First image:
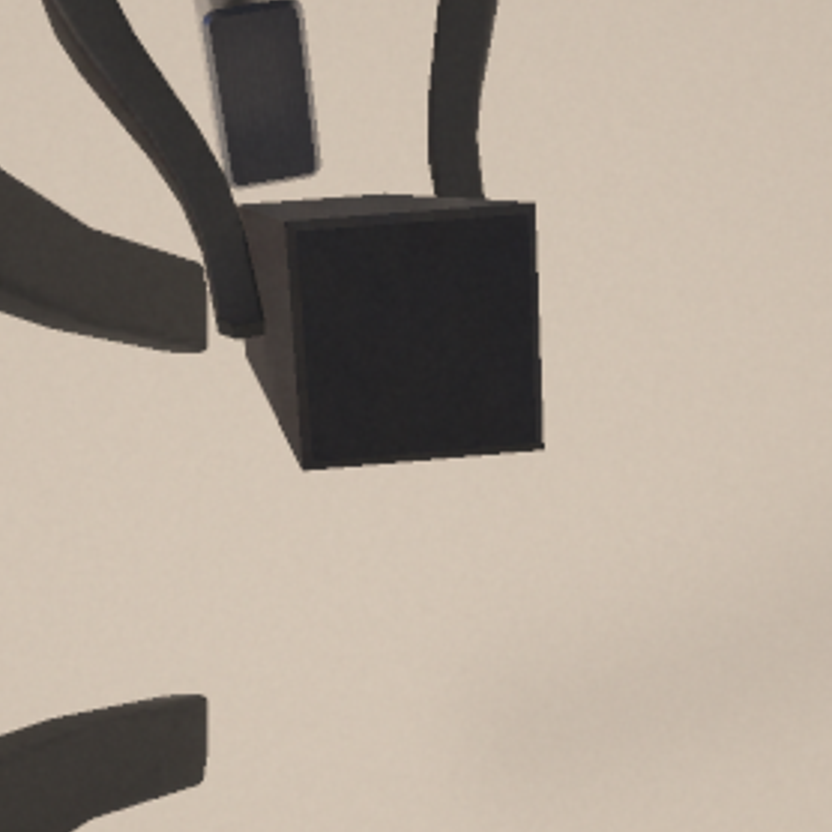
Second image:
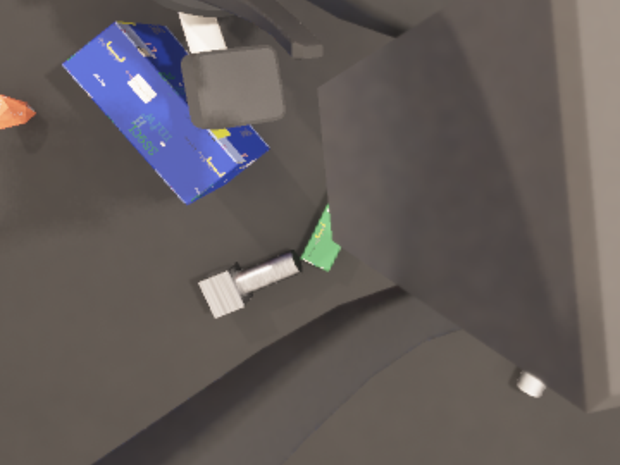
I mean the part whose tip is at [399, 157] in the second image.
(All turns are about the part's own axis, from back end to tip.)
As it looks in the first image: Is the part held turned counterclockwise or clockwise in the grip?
Clockwise

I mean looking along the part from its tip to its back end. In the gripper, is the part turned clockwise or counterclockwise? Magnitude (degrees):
Clockwise, 5°

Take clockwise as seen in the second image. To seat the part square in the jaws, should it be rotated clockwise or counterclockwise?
Clockwise

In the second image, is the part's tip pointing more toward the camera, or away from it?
Away

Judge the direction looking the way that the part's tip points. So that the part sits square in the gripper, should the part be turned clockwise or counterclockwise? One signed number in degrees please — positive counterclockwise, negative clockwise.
-5
